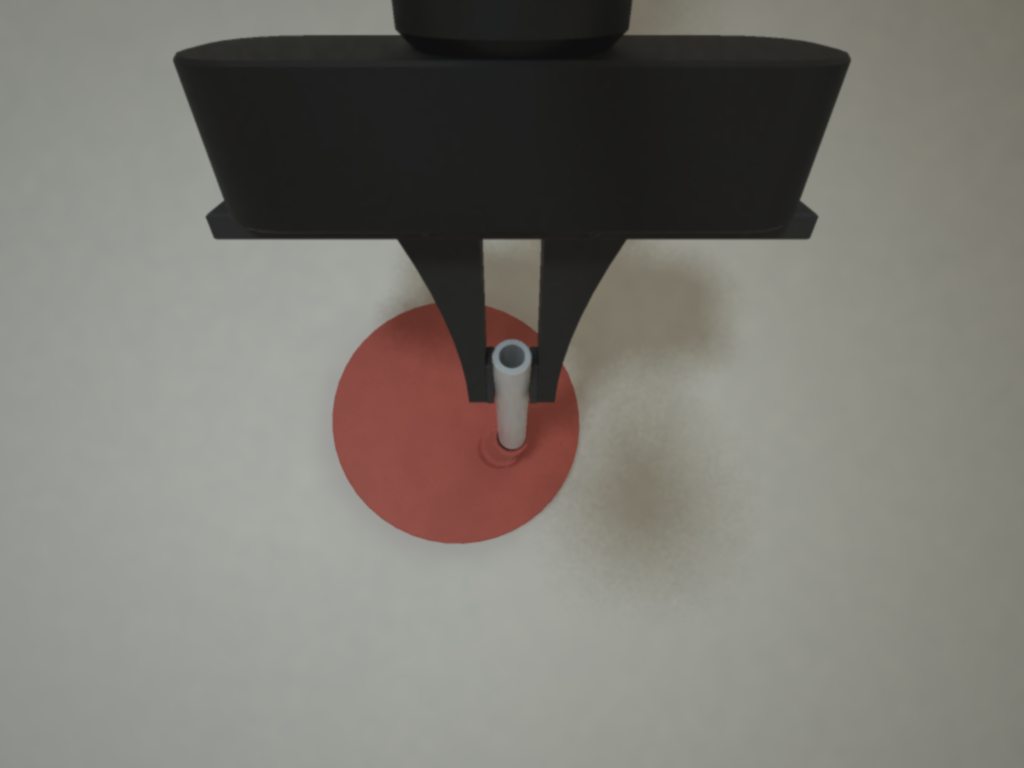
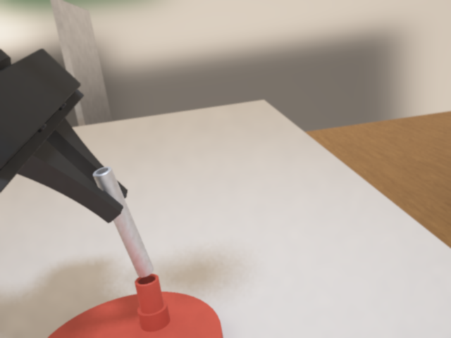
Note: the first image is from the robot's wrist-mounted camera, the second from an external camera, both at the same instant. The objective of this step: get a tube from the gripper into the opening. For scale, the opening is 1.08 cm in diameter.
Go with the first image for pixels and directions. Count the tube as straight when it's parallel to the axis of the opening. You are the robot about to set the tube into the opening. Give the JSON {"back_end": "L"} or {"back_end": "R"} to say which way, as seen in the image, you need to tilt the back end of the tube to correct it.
{"back_end": "R"}
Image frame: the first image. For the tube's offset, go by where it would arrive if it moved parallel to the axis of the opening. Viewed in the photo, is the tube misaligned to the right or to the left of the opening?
Left
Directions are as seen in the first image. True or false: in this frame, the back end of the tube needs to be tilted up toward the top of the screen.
False
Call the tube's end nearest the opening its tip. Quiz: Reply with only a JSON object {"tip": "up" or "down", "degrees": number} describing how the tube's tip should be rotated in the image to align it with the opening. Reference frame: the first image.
{"tip": "up", "degrees": 7}
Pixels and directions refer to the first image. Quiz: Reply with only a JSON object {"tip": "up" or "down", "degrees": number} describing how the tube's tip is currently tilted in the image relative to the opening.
{"tip": "down", "degrees": 7}
